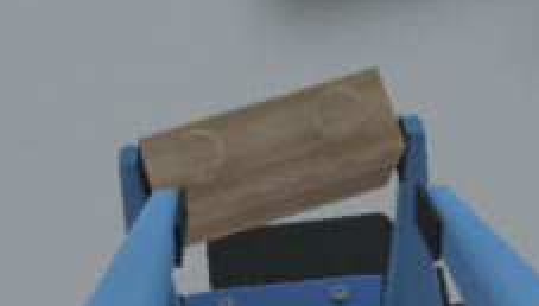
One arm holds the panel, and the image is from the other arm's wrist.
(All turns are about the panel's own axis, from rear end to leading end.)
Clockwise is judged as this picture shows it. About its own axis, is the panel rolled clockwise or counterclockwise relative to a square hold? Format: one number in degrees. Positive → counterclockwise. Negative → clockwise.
11
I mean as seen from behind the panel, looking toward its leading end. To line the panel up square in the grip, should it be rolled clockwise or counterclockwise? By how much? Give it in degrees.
Counterclockwise, 11 deg
